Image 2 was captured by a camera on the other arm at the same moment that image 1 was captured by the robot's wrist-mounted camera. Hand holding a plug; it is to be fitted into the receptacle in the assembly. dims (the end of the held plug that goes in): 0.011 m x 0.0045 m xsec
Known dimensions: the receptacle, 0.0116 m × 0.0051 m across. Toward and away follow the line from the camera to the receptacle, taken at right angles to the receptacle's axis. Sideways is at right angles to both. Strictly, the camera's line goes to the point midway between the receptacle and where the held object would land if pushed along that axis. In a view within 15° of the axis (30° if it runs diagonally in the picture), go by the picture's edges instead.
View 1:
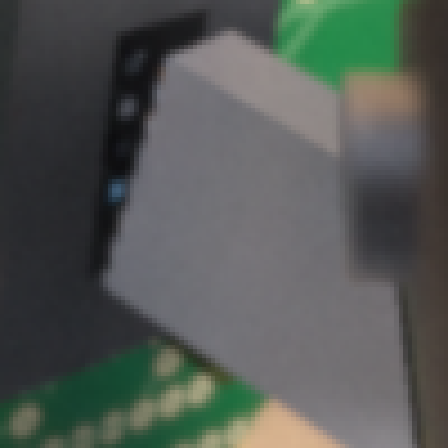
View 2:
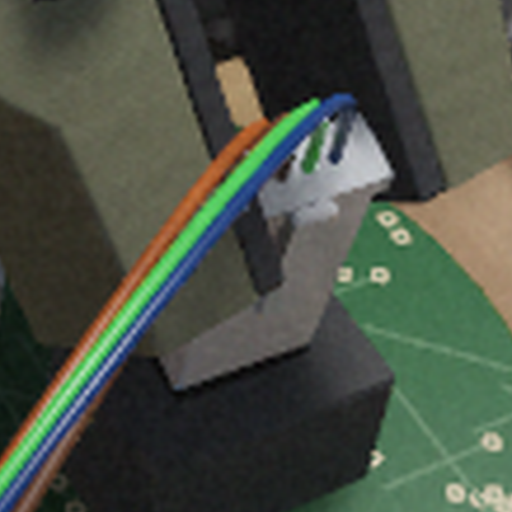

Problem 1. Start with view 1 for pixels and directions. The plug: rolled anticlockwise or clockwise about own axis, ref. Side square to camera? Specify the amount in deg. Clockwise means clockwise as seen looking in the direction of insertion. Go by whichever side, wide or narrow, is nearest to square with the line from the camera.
anticlockwise, 33 degrees
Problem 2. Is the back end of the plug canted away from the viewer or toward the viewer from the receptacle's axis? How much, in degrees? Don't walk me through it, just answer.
away, 14 degrees
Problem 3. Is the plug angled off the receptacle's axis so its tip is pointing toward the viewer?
yes
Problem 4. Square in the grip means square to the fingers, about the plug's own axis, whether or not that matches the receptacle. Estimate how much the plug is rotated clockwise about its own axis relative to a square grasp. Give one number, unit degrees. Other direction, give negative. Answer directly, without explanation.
13
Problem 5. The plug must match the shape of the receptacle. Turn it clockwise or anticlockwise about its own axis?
anticlockwise
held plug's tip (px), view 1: (163, 154)
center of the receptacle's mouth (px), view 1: (147, 143)
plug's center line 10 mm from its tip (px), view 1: (356, 275)
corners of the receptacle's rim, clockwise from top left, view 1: (116, 33), (208, 7), (176, 247), (86, 280)
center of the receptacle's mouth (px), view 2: (227, 352)
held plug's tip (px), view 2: (229, 341)
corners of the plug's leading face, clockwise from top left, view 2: (149, 338), (283, 291), (309, 344), (174, 393)
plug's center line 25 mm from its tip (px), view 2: (291, 176)
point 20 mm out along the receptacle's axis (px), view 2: (272, 164)
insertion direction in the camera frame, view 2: [-0.14, 0.78, 0.60]
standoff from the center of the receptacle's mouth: 1 mm
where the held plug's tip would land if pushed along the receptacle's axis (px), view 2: (227, 351)
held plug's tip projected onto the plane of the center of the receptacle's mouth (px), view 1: (146, 143)
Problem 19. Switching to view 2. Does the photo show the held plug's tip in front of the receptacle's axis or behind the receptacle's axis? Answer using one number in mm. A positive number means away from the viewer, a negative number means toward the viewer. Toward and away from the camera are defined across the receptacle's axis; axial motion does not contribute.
0
